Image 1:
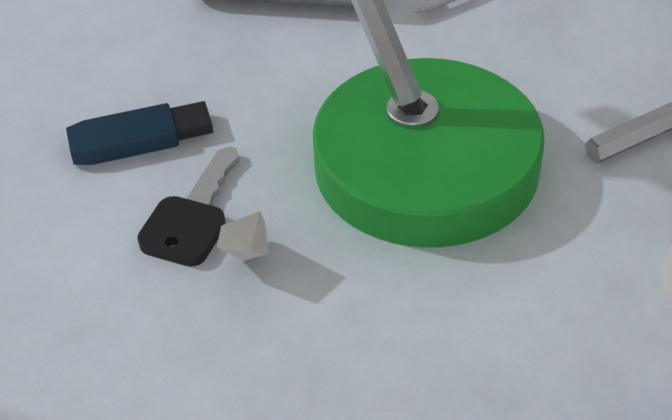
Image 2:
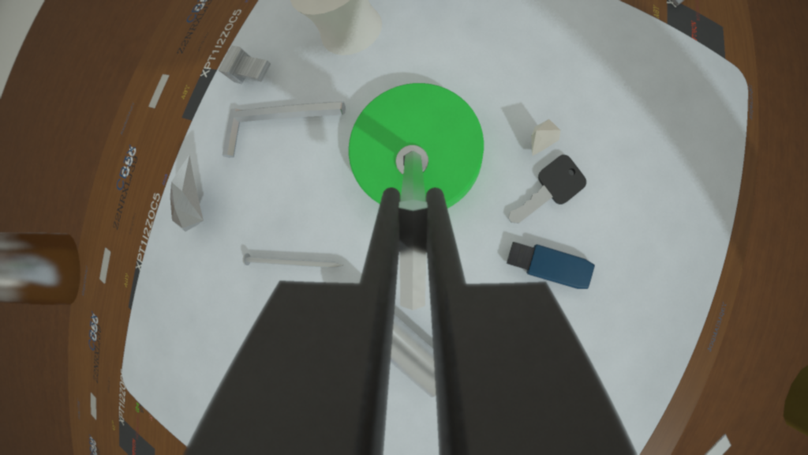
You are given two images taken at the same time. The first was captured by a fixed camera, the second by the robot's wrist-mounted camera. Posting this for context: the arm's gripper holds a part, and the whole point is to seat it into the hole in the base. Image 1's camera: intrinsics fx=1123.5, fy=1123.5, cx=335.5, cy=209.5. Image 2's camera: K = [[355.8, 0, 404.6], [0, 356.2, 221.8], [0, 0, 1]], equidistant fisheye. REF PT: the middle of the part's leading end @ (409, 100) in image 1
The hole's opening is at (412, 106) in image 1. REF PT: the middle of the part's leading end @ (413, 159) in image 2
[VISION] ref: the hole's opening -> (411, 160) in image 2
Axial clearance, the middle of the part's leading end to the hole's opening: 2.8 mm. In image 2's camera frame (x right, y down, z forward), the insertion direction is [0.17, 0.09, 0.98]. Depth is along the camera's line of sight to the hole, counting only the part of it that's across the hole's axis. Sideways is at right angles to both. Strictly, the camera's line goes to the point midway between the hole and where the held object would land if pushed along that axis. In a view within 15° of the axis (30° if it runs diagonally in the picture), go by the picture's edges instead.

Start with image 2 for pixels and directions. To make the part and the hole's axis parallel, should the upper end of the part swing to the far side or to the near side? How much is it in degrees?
28° to the far side

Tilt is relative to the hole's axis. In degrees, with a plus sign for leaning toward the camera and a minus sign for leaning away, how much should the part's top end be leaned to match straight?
-28°

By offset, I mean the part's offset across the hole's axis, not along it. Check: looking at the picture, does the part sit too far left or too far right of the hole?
Too far right

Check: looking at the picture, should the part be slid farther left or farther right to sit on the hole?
Farther left

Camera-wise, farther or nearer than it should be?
Nearer

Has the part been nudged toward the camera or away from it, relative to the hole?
Toward it

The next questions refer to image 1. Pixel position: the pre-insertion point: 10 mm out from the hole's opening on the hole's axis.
(413, 81)

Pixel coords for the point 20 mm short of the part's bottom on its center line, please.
(385, 44)

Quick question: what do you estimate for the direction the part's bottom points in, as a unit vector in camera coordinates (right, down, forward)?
[0.39, 0.82, 0.41]

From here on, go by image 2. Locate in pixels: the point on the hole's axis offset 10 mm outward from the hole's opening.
(408, 154)

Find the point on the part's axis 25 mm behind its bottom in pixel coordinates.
(413, 171)

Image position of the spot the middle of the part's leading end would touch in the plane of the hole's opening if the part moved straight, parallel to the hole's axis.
(414, 160)

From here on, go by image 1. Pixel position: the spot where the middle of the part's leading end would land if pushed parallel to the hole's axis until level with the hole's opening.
(409, 107)

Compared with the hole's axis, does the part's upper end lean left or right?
left

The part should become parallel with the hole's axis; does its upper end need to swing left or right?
right

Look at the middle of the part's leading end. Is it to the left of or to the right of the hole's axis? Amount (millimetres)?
1.2 mm left

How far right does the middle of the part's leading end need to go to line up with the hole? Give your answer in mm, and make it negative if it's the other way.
1.2
